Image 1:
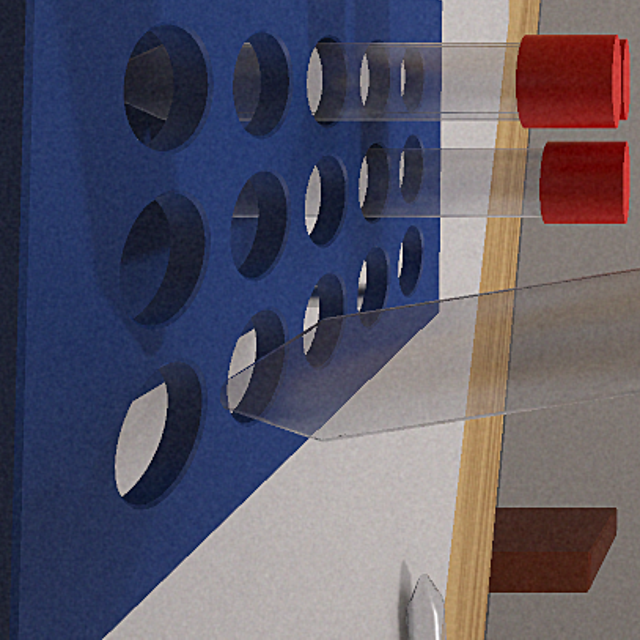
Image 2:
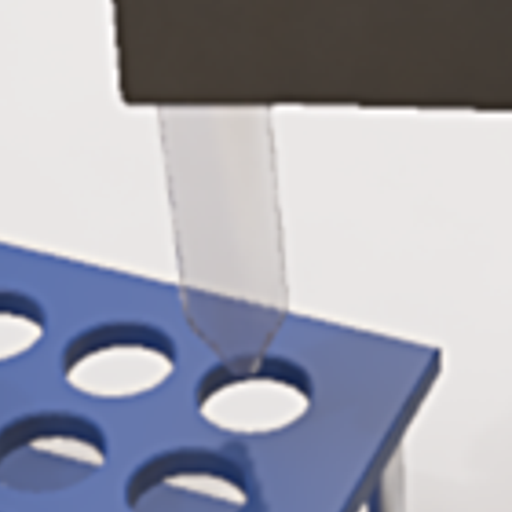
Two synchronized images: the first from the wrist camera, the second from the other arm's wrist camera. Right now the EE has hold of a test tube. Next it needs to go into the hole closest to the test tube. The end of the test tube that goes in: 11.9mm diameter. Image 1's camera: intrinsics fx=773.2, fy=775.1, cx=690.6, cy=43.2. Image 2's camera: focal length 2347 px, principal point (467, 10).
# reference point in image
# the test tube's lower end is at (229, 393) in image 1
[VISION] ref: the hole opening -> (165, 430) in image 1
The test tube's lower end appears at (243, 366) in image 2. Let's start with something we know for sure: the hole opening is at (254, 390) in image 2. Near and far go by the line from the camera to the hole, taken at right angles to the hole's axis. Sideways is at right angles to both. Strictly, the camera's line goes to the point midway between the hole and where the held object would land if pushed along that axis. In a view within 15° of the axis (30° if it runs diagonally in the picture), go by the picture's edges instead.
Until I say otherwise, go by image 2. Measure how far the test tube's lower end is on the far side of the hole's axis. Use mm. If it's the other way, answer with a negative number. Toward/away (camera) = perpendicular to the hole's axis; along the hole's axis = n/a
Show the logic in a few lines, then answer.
Image 2: leading end at (243, 366), hole at (254, 390)
Image 1: leading end at (229, 393), hole at (165, 430)
Let g be the gap along the axis, d the offset away from image 2's camera, and s the offset to the right in image 2
s ≈ -1.1 mm
In image 2 it looks 2.8 mm out along the axis: 0.76 g + 0.65 d = 2.8
In image 1 it looks -3.5 mm across the axis (down is positive): 0.62 d + 0.78 s = -3.5
Solving: g = 7.3 mm, d = -4.3 mm
So: -4.3
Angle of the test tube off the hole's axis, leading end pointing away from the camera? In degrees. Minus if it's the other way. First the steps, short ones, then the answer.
Leading end at (243, 366)
30 mm back along its center line: (222, 183)
If it were straight, that would be at (232, 153)
The difference has a component of 26.4 px toward the camera
At about 5.28 px/mm, that's 26.4 / 5.28 = 5.0 mm
Its back end leans asin(5.0 / 30) = 10° that way, so its leading end points away from the camera
So: +10
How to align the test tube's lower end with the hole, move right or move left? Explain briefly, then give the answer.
Leading end at (243, 366), hole at (254, 390)
Gap along the axis ≈ 7.2 mm
Pushed straight in, it lands at (246, 414)
Its miss has a component of 9.0 px left
Scale that way ≈ 8.5 px/mm
Offset = 9.0 / 8.5 = 1.1 mm
So: right
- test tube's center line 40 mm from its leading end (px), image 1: (606, 334)
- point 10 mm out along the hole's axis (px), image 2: (250, 324)
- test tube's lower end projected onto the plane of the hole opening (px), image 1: (160, 393)
